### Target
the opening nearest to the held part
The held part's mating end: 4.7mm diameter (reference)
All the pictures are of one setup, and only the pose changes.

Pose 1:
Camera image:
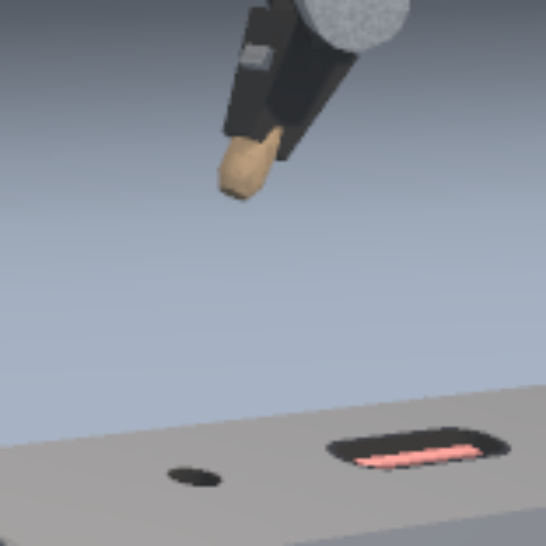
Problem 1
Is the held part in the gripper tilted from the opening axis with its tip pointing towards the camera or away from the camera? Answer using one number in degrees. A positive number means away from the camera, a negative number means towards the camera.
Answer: -28
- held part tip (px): [233, 194]

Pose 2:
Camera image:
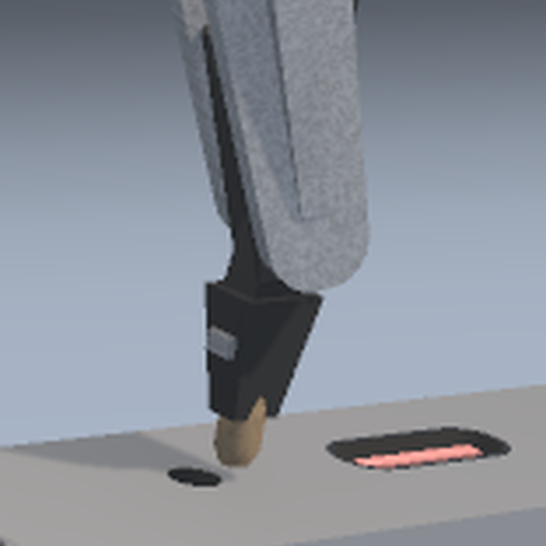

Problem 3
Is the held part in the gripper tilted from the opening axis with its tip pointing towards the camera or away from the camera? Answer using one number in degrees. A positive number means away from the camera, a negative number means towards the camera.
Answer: 0
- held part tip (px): [234, 463]

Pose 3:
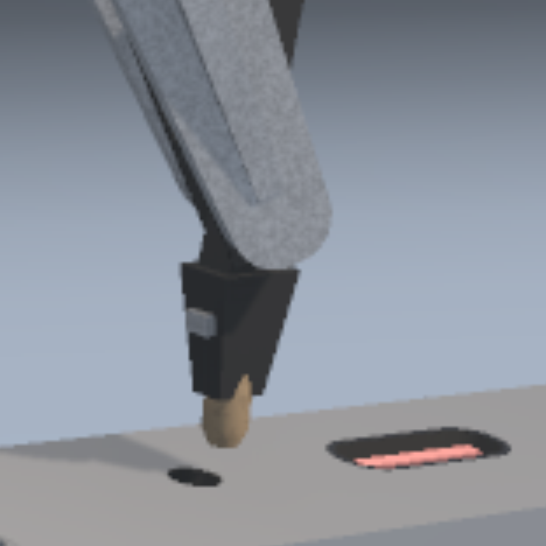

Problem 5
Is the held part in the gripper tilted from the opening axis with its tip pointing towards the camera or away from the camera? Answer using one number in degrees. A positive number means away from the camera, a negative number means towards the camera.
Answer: -2
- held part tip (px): [223, 443]

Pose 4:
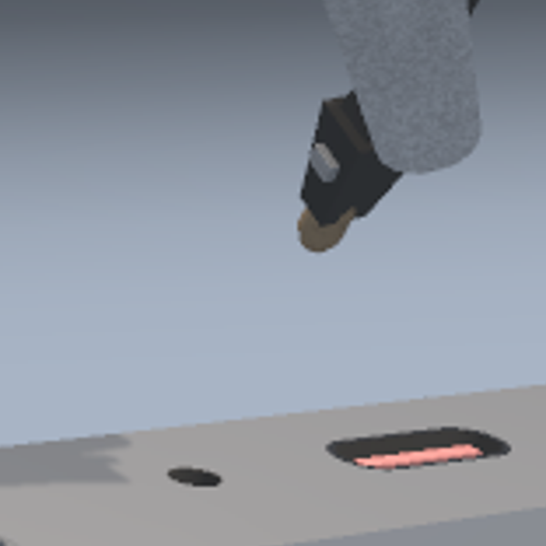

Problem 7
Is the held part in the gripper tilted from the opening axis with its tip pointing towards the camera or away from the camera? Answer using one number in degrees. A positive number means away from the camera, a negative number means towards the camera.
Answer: 29
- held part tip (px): [313, 241]

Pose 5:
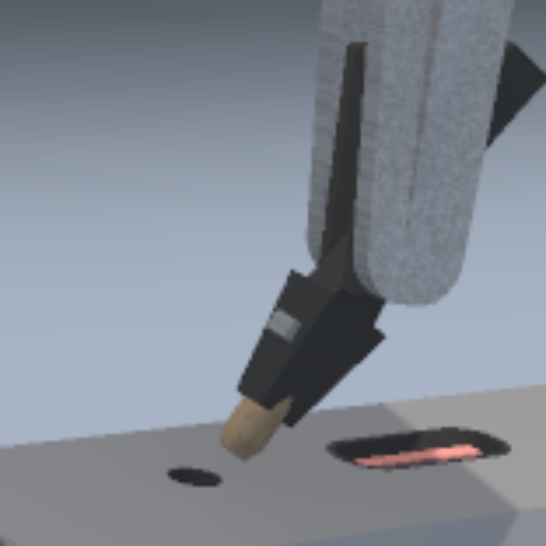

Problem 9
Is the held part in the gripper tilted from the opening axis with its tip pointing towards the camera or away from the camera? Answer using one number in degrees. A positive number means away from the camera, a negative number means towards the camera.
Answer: -20
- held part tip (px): [232, 452]

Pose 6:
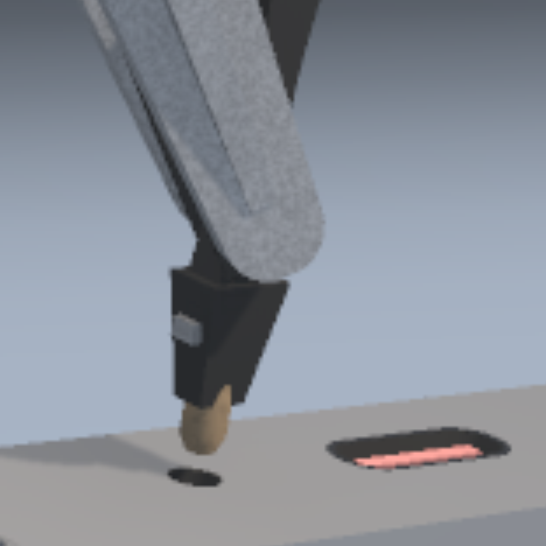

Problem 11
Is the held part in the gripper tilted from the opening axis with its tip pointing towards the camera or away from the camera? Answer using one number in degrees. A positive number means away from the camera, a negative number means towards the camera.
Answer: 0
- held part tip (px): [199, 449]

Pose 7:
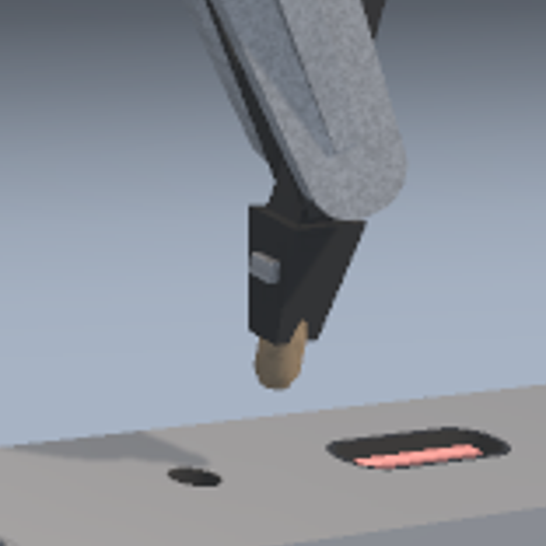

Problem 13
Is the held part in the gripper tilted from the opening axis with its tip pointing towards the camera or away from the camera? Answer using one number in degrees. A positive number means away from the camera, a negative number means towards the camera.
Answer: 3
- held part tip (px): [273, 384]
